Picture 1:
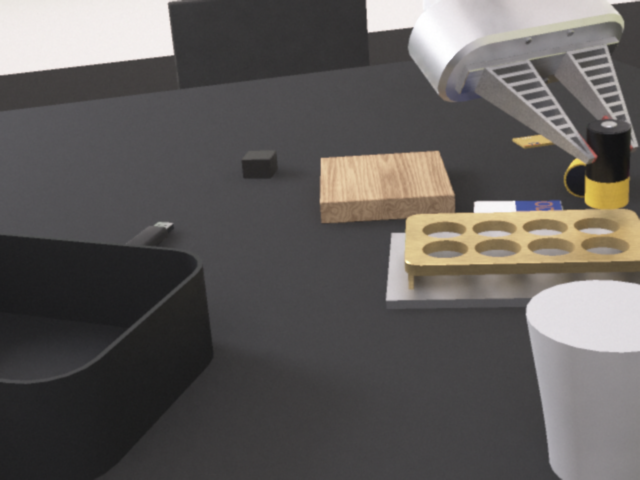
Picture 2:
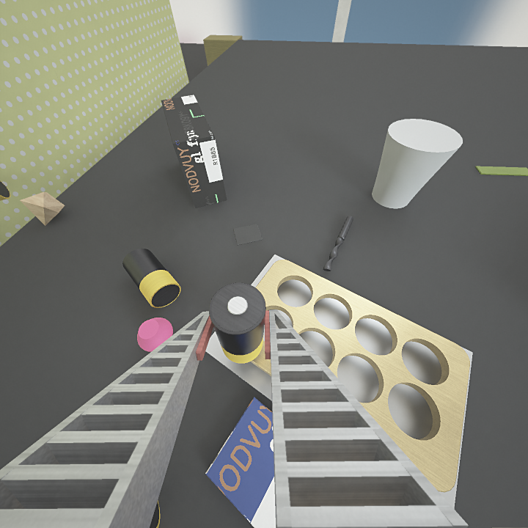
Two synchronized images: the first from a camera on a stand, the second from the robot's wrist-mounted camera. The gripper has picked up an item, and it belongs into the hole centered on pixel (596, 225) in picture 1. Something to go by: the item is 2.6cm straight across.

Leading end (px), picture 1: [606, 201]
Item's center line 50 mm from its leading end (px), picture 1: [608, 125]
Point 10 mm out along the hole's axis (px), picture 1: [597, 210]
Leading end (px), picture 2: [242, 341]
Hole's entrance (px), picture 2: [273, 323]
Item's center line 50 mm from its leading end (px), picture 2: [237, 306]
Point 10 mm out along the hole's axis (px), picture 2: [274, 318]
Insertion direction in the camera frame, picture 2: [0.02, 0.57, 0.82]
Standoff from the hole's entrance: 0.7 cm
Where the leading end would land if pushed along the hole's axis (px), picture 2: [243, 344]
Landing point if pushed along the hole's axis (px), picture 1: [606, 211]
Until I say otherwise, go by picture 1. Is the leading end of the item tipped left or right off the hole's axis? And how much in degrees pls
Right, 1°
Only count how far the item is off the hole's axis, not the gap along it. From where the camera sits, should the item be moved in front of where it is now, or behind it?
in front
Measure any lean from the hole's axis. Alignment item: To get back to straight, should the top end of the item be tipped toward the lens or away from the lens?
The top end should be tipped 4° away from the lens.
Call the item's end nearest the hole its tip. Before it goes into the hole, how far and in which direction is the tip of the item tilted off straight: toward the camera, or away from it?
4° away from the camera
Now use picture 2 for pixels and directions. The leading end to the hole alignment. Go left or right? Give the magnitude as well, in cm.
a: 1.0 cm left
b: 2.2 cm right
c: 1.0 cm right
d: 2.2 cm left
b
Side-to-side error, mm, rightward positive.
-22 mm
